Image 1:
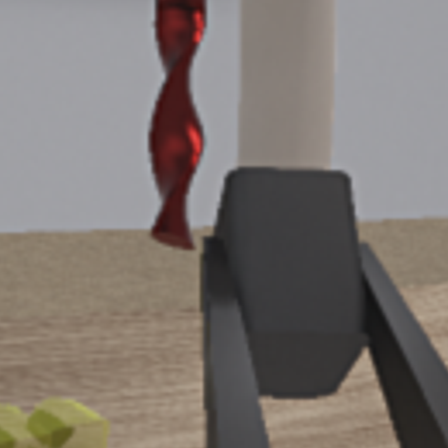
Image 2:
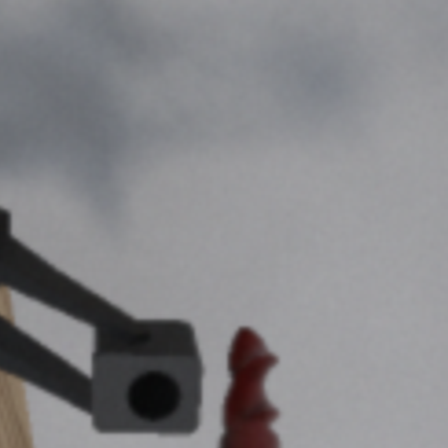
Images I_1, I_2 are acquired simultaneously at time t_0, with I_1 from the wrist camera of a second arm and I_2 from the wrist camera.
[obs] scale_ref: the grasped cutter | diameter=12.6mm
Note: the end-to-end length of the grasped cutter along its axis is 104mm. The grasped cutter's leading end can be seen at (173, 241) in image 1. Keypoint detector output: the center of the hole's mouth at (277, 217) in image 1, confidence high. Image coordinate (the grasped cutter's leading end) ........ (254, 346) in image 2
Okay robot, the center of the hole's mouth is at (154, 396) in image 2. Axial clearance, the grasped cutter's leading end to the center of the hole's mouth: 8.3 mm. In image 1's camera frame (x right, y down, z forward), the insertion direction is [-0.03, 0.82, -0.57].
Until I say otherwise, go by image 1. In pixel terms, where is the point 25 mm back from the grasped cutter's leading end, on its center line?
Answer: (176, 135)

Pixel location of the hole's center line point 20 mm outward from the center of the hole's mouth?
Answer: (270, 130)

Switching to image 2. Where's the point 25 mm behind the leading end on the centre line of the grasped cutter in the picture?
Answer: (252, 384)

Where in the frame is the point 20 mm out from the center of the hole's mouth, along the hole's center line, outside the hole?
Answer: (157, 426)

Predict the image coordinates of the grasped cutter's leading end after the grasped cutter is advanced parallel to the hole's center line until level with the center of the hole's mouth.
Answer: (250, 335)

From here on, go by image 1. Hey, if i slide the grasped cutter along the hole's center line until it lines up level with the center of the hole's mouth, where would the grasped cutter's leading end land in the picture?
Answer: (173, 276)

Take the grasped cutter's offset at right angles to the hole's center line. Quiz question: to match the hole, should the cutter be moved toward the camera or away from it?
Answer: Toward it

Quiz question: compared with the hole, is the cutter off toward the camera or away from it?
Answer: Away from it

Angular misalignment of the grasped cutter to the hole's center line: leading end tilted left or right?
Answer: Left

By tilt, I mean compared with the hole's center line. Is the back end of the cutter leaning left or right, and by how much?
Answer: Right, 3.0°

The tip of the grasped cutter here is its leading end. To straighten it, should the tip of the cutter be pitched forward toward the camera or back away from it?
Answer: The tip should be pitched forward toward the camera.

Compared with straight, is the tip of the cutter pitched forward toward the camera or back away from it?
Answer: The tip is pitched back away from the camera.
